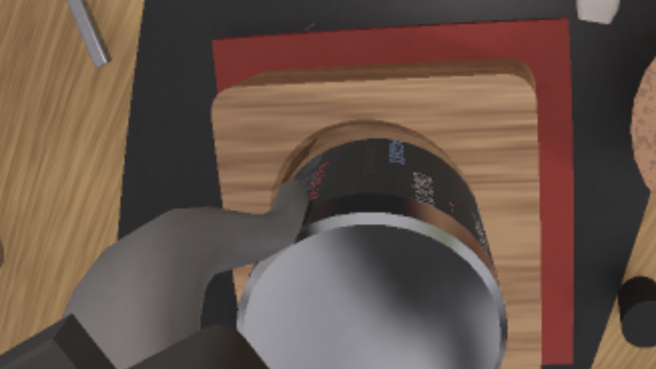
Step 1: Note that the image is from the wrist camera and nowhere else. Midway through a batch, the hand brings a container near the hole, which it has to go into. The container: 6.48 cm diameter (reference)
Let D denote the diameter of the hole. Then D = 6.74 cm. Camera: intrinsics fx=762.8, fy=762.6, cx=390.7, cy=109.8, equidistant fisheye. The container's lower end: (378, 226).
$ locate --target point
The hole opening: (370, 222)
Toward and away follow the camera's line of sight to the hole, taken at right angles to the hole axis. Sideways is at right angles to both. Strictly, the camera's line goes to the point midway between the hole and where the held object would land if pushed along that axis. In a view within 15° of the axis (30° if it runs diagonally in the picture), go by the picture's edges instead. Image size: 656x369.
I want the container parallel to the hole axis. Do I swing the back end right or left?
Left
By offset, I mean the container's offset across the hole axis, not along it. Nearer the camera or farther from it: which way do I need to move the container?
Farther from it.
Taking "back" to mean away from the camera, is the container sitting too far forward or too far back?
too far forward
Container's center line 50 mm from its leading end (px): (374, 299)
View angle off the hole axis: 23 degrees
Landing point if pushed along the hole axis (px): (384, 214)
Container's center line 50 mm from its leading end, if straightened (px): (342, 291)
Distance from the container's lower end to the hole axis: 6.0 mm
